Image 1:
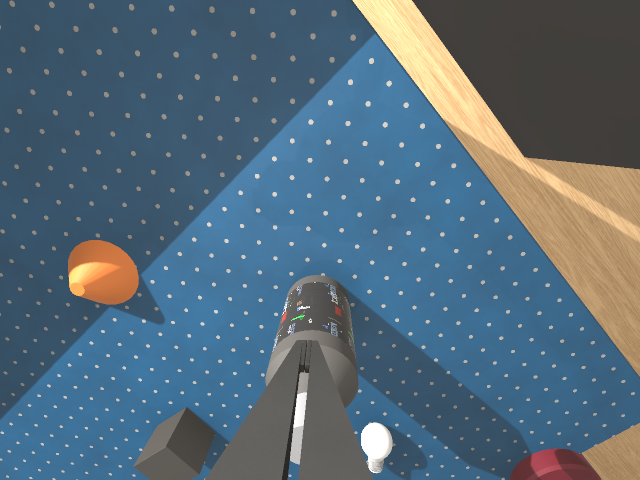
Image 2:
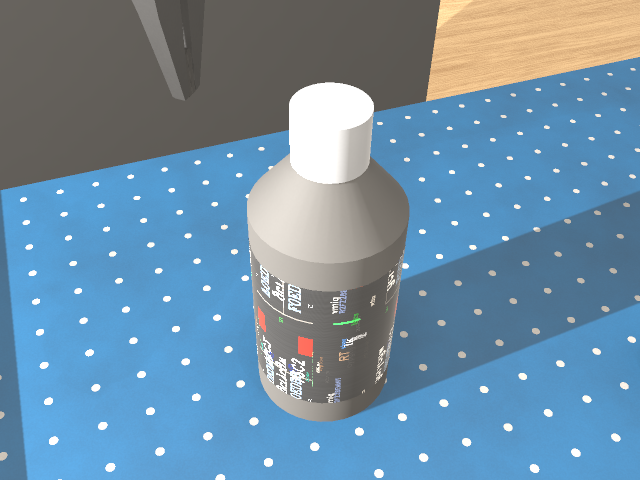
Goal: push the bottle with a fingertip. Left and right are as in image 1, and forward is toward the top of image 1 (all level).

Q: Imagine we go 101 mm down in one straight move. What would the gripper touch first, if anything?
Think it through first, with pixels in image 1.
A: Path of the gripper's tip: [307, 343] to [316, 264]
Height above the table: 135 mm to 35 mm
Nothing is in the way.
Answer: Nothing
